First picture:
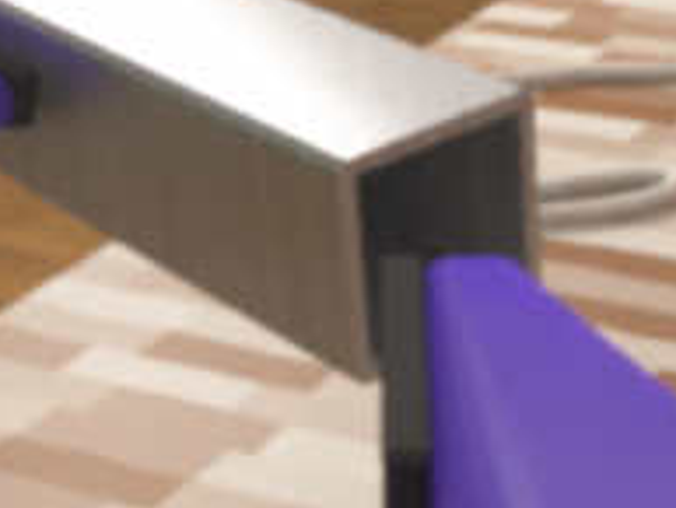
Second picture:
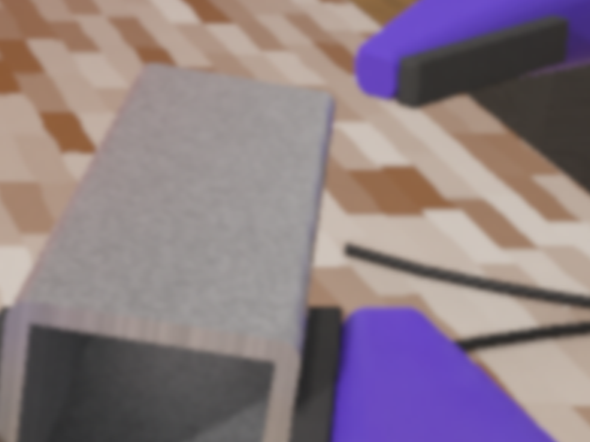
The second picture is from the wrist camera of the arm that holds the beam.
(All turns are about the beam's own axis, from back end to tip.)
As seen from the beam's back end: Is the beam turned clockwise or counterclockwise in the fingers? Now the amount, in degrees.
10° clockwise
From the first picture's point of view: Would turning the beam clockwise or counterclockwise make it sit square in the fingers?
clockwise
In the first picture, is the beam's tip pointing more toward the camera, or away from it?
toward
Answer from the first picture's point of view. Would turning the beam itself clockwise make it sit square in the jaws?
yes
